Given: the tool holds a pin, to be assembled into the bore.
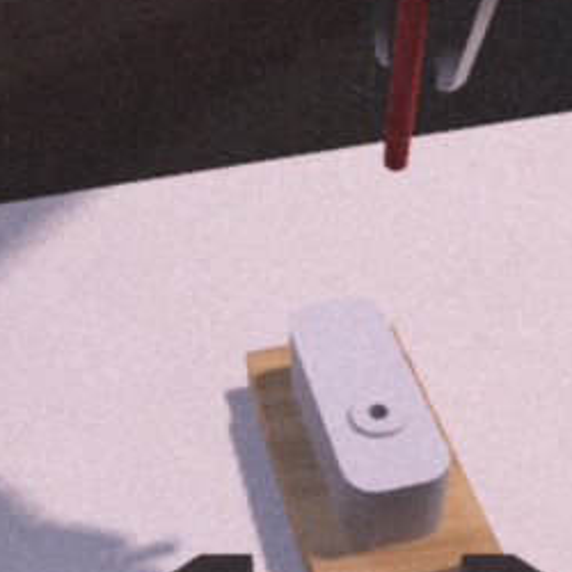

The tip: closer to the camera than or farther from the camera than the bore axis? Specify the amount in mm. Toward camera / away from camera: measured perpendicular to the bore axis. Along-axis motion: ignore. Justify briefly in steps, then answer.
Tip at (394, 166), bore at (378, 411)
Gap along the axis ≈ 79.6 mm
Pushed straight in, it lands at (383, 407)
Its miss has a component of 5.0 px farther from the camera
Scale that way ≈ 2.59 px/mm
Offset = 5.0 / 2.59 = 1.9 mm
=> Farther, 1.9 mm

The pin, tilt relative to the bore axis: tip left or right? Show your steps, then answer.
Tip at (394, 166)
30 mm back along its center line: (409, 45)
If it were straight, that would be at (401, 40)
The difference has a component of 8.1 px right
At about 4.91 px/mm, that's 8.1 / 4.91 = 1.6 mm
Its upper end leans asin(1.6 / 30) = 3° that way, so its tip points left
=> Left

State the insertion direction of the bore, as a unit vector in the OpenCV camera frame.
[-0.01, 0.71, 0.70]

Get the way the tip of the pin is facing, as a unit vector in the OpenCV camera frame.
[-0.07, 0.67, 0.74]

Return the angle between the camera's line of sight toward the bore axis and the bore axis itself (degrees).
43°

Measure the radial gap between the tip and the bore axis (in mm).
2.4 mm
